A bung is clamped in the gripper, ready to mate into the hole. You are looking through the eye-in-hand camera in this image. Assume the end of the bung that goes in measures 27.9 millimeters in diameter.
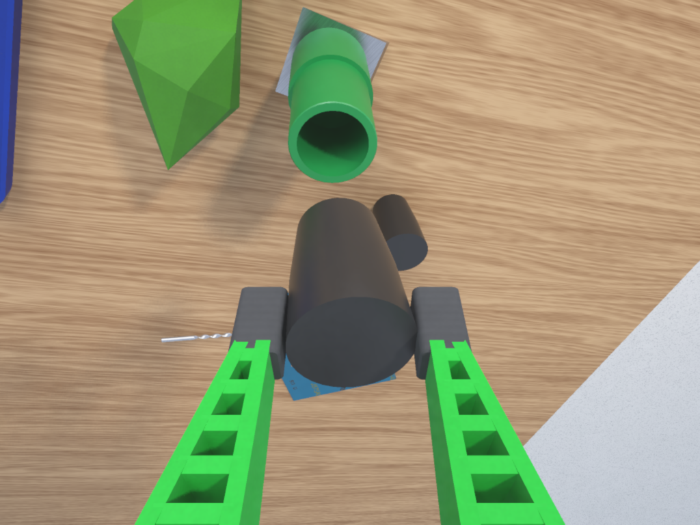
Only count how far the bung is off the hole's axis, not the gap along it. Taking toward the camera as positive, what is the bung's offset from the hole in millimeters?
5 mm
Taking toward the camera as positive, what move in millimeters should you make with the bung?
-5 mm
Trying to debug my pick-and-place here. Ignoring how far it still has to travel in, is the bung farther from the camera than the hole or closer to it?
Closer
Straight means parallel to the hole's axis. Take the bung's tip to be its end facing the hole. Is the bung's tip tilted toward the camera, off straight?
No.
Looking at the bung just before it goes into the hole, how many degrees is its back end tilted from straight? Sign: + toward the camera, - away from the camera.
+2°
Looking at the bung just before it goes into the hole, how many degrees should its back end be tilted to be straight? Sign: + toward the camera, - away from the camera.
-2°
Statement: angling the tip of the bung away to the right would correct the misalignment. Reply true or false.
true
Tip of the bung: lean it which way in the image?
Right
